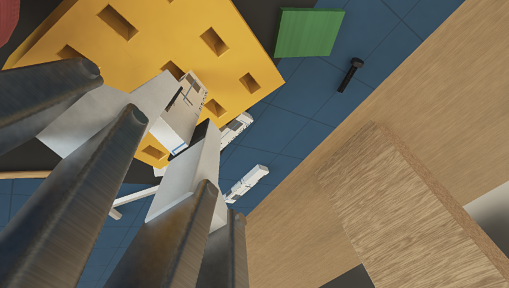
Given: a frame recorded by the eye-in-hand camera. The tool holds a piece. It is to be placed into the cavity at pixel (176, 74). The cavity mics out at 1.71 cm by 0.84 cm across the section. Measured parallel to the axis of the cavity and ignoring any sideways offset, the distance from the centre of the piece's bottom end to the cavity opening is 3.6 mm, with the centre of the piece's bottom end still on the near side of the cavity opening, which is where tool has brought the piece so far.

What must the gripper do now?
Swing the piece's tail end 13 degrees right and 21 degrees away from the camera, pivoting on its tip. Move the piece 10.1 mm left and 6.7 mm towards the camera. Then push it straight in.

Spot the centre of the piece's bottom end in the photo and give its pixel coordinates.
(195, 84)

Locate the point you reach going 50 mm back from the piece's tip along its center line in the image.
(178, 114)

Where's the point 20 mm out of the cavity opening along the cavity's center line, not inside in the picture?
(179, 94)

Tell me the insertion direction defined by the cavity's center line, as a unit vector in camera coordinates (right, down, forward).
[-0.29, -0.73, 0.62]

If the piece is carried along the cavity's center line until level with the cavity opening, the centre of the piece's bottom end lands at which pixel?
(194, 80)

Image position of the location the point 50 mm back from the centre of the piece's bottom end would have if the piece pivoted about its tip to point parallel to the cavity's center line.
(209, 141)
